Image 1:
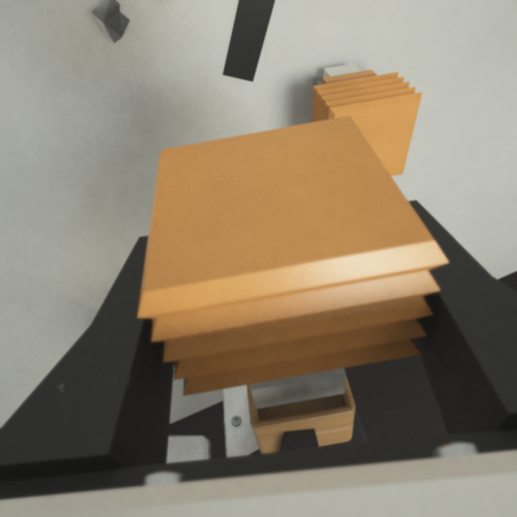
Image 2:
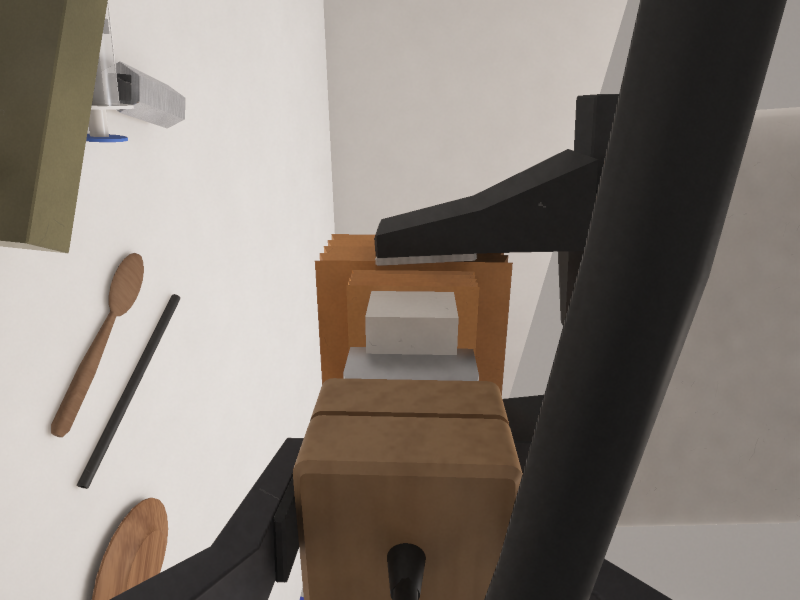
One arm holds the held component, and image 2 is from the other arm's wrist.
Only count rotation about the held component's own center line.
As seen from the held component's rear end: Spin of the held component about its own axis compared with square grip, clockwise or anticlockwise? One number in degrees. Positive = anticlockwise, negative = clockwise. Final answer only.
4
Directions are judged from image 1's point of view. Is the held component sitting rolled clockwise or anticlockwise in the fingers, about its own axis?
anticlockwise
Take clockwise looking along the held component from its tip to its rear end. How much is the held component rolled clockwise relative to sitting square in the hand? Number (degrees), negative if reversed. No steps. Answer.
4
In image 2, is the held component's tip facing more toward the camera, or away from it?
toward
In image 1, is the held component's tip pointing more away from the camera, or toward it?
away
